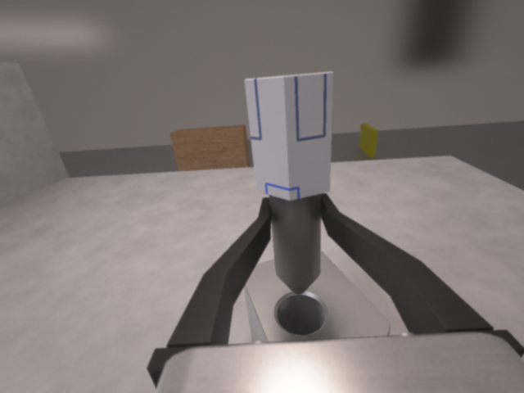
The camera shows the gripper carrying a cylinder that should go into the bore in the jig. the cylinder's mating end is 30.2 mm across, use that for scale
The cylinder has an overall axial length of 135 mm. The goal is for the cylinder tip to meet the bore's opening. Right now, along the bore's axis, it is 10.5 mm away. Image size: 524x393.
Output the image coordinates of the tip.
(298, 289)
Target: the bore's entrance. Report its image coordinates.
(300, 311)
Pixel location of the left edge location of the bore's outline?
(276, 310)
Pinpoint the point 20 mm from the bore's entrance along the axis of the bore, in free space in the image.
(299, 289)
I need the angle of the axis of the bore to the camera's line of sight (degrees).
40
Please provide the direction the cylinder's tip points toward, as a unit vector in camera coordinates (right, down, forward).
[0.08, 0.90, 0.43]
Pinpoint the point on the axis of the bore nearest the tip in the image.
(300, 299)
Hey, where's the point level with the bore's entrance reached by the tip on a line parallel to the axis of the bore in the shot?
(298, 300)
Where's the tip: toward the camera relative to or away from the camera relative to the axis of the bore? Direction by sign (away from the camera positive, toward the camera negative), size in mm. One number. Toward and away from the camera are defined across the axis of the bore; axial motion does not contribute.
+9.6
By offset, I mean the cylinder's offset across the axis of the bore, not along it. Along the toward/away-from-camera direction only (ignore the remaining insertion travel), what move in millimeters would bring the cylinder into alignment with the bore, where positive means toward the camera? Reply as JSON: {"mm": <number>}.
{"mm": 9.6}
